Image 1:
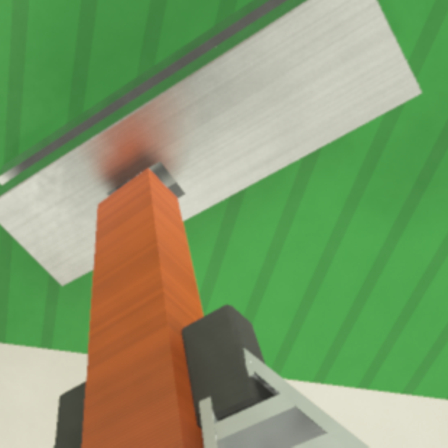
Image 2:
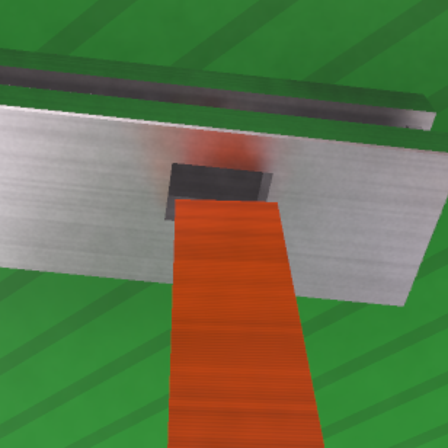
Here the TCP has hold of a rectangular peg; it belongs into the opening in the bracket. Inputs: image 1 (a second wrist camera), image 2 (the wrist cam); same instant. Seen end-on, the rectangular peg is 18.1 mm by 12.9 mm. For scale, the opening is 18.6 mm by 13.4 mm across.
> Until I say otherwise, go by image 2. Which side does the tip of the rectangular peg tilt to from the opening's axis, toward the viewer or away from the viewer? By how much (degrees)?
0 degrees
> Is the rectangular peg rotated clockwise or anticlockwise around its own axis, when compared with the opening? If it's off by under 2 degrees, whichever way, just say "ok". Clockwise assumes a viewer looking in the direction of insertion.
Anticlockwise
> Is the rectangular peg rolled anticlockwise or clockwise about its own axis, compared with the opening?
Anticlockwise
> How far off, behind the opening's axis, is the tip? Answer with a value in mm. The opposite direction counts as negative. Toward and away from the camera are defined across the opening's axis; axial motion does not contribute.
3.0
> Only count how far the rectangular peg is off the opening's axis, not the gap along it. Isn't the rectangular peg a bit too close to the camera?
No
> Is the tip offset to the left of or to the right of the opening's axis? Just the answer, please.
Right
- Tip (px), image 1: x=137, y=201
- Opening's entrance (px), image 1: x=146, y=193
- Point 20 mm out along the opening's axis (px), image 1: x=150, y=242
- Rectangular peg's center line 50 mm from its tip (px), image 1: x=150, y=381
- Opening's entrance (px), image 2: x=217, y=197
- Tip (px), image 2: x=224, y=228
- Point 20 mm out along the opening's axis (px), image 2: x=222, y=273
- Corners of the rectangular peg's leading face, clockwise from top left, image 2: x=175, y=199, x=277, y=202, x=270, y=257, x=174, y=254
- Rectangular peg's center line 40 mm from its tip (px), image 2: x=239, y=435
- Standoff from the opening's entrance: 5.6 mm
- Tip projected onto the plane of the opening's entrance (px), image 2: x=222, y=209
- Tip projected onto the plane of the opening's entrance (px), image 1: x=136, y=189
